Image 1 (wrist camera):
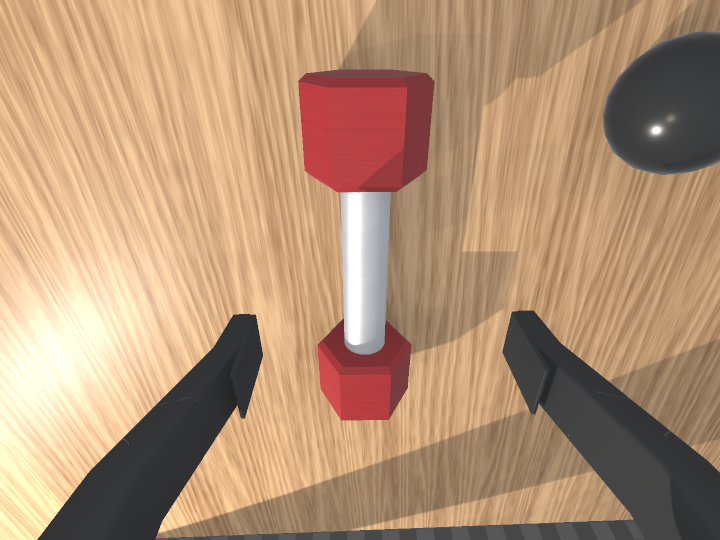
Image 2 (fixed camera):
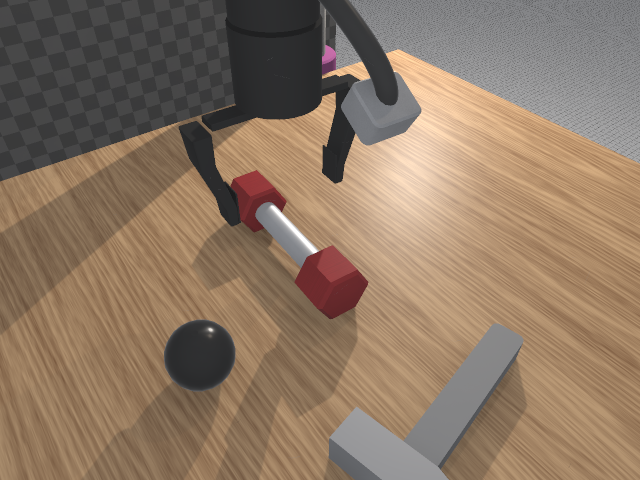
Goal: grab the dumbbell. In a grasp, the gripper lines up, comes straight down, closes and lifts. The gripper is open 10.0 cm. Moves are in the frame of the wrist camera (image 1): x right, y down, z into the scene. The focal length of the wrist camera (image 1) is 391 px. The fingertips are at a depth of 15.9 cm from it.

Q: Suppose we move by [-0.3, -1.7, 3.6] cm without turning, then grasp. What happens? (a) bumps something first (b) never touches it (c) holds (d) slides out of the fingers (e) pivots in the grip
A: b
